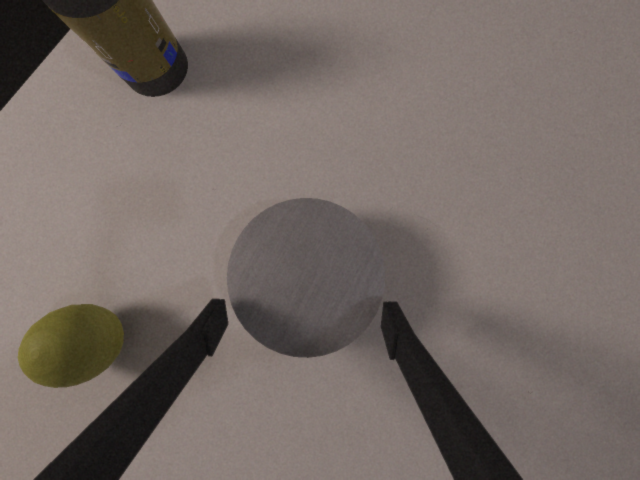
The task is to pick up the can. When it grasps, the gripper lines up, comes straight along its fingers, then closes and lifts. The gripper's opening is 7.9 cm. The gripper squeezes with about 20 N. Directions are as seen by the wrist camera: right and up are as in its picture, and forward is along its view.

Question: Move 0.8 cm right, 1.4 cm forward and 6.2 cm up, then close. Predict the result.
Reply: It slips out as the fingers close.

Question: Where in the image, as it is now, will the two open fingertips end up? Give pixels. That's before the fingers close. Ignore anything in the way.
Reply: [249, 195] and [389, 197]

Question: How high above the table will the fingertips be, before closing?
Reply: 3.4 cm

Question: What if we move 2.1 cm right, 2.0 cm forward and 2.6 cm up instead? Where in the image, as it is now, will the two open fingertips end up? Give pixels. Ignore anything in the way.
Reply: [275, 257] and [410, 259]

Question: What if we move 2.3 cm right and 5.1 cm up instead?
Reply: [271, 211] and [426, 213]

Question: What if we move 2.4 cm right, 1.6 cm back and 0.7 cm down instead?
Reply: [268, 336] and [443, 339]

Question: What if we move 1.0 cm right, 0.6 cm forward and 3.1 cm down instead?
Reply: [249, 365] and [397, 368]

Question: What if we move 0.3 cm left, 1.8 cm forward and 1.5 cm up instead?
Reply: [232, 276] and [369, 278]

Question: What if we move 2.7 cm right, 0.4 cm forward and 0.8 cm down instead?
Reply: [280, 324] and [431, 326]

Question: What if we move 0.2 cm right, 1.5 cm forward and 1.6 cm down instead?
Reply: [240, 332] and [379, 334]

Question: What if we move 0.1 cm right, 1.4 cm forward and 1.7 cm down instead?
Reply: [238, 334] and [378, 336]
